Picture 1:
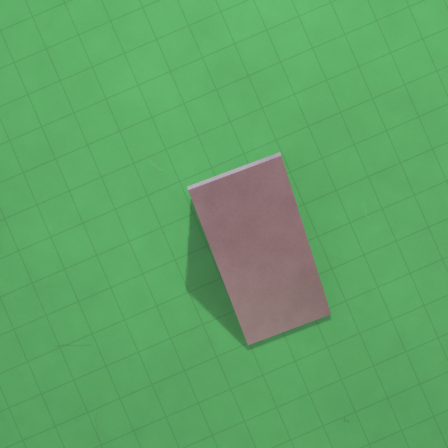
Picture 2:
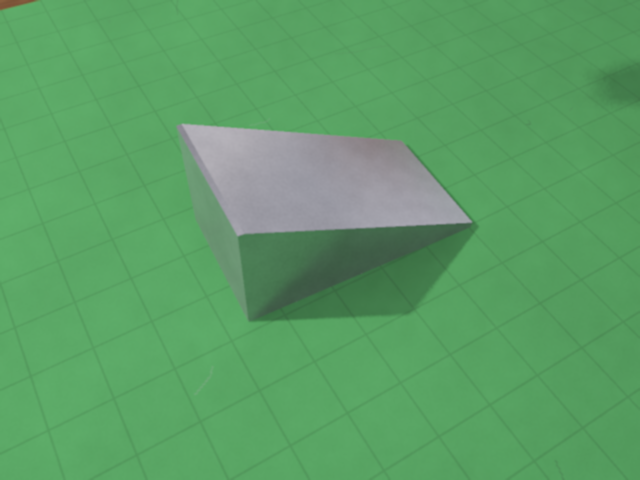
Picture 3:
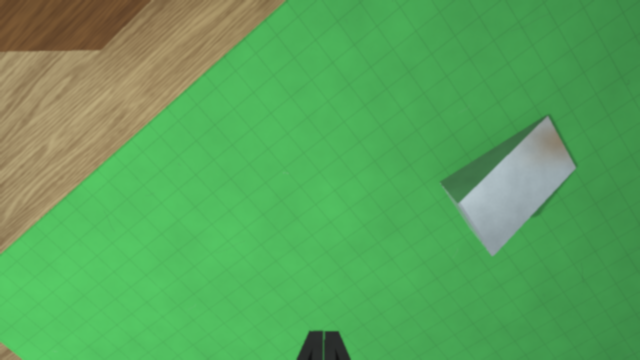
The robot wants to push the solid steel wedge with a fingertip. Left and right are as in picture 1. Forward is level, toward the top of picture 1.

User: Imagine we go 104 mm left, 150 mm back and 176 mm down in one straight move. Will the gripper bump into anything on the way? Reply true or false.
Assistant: false
